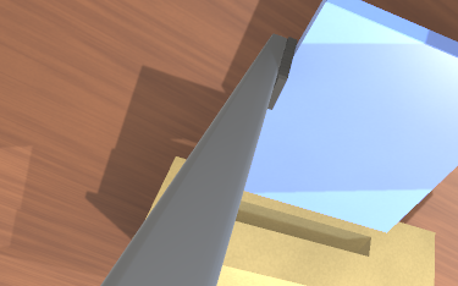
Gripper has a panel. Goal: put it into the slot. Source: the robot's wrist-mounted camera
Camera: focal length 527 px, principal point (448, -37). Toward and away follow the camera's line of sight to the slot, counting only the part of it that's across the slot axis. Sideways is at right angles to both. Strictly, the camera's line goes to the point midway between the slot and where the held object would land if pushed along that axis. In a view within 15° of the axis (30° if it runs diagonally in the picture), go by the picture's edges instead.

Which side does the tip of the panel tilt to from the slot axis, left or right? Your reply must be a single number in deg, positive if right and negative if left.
-2

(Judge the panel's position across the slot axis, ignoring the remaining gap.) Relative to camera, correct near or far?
Near

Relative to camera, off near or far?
Far

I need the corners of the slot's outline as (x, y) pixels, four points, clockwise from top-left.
(205, 190), (371, 237), (369, 256), (197, 210)

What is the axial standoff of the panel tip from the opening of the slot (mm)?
11.2 mm

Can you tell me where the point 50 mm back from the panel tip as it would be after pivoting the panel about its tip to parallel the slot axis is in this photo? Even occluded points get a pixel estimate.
(380, 102)

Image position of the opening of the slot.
(289, 224)

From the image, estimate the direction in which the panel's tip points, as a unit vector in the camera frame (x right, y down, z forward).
[-0.50, 0.69, 0.52]

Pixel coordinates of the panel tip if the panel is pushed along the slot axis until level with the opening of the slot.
(295, 219)

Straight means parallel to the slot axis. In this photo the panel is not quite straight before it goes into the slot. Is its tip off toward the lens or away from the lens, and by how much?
Away from the lens, 2°

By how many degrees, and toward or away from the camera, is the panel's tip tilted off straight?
2 degrees, away from the camera.

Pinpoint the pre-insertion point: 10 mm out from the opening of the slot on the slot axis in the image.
(301, 208)

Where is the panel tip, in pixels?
(308, 201)

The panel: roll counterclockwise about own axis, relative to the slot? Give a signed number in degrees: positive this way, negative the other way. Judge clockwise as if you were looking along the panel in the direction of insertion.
0
